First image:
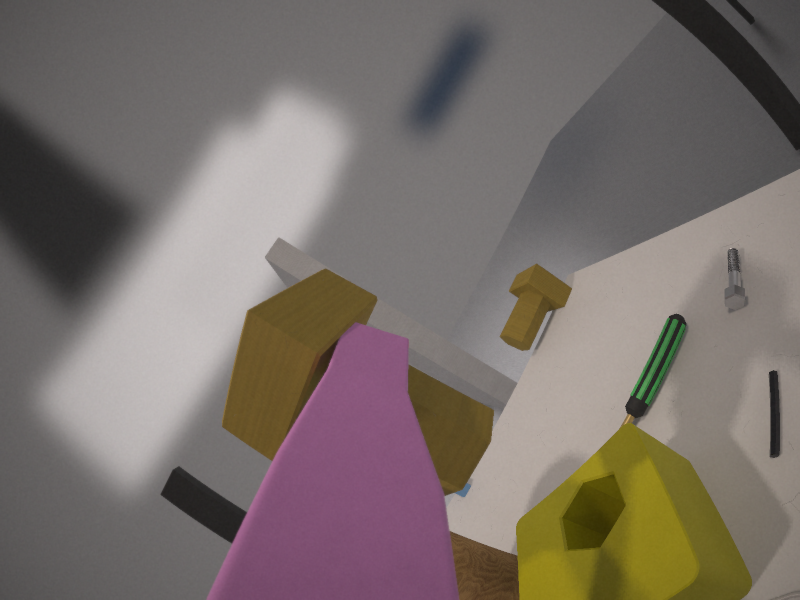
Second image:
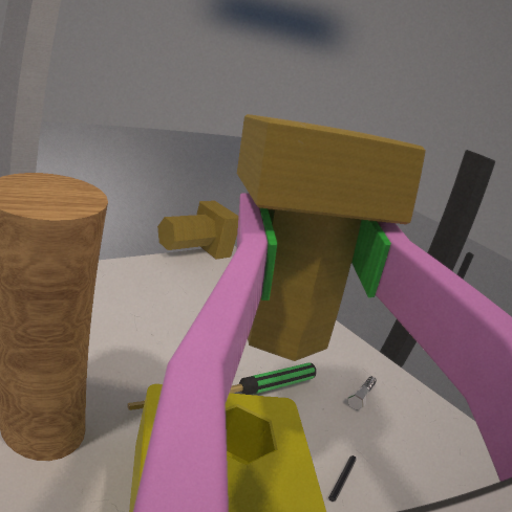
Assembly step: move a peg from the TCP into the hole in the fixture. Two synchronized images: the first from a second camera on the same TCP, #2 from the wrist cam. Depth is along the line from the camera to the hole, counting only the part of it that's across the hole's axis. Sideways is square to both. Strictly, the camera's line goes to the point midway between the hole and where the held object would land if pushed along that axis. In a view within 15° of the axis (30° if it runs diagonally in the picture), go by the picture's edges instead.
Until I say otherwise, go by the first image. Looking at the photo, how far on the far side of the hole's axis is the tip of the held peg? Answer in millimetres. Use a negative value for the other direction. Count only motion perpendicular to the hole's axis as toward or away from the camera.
0.2
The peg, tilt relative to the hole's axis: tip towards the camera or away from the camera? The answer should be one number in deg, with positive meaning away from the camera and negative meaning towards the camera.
-8
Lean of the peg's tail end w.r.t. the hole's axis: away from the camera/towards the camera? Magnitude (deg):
8° away
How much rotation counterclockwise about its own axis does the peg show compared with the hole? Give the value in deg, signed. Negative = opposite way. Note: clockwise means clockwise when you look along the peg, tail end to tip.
-2
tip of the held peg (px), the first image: x=469, y=454
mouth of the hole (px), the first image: x=590, y=512
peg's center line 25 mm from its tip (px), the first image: x=406, y=421
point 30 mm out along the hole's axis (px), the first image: x=537, y=488
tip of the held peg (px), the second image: x=284, y=334
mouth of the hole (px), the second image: x=241, y=432
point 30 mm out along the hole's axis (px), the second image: x=260, y=391
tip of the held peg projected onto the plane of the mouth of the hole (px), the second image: x=241, y=432
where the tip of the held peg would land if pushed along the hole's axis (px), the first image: x=589, y=511
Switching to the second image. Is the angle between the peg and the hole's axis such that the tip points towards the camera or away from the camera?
towards
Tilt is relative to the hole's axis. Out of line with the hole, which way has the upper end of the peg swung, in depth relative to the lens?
Away from the lens
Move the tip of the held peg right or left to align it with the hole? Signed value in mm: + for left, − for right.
-0.2
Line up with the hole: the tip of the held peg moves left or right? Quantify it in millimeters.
0.2 mm right
